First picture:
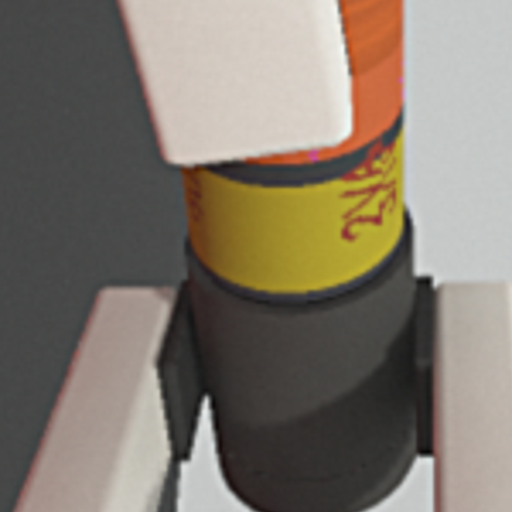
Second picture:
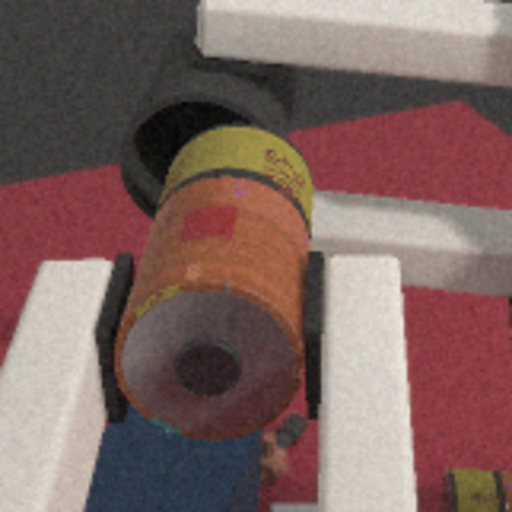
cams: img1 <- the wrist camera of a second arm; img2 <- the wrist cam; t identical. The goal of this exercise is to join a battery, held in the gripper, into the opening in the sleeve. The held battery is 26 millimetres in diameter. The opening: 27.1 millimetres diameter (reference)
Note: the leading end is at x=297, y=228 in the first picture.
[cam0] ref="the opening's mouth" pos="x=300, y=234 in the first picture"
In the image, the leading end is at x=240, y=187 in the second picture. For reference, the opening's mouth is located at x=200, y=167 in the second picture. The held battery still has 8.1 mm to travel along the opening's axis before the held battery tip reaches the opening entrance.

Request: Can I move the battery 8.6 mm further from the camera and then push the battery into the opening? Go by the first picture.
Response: No. Swing the battery's rear end 2 degrees further from the camera, pivoting on its leading end. Then make that move, and guide it straight in.
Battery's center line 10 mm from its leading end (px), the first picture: x=294, y=164
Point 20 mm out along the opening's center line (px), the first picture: x=289, y=109
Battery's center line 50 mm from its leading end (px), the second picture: x=208, y=364
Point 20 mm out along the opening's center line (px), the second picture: x=181, y=225
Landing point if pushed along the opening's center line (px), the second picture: x=246, y=165
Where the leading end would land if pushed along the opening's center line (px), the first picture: x=302, y=278
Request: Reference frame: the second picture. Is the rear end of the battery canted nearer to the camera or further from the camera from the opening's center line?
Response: Nearer
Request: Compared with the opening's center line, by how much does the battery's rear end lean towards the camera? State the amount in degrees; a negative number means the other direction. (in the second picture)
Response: 2
